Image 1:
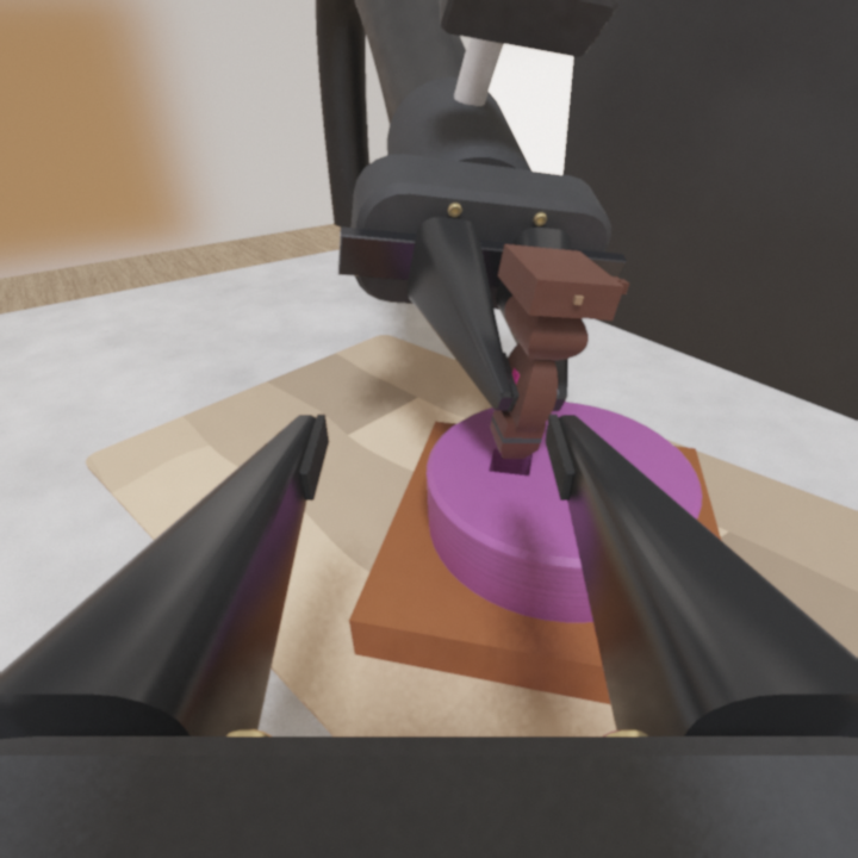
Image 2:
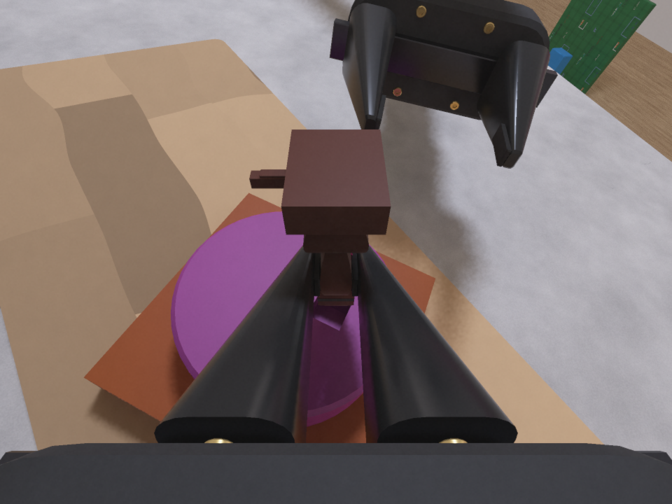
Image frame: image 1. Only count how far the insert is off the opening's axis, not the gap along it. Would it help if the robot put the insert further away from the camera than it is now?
Yes
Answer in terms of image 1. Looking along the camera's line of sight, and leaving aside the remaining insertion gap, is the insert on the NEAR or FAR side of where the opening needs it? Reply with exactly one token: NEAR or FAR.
NEAR
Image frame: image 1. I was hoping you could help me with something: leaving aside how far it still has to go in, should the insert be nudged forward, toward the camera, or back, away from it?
back
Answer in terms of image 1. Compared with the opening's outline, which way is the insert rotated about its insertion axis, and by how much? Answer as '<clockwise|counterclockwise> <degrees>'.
counterclockwise 24
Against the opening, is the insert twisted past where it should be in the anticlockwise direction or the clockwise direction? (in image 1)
anticlockwise
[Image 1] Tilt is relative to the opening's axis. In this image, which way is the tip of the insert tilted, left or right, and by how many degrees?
Left, 10 degrees
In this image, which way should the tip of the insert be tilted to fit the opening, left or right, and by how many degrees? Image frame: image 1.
Right, 10 degrees
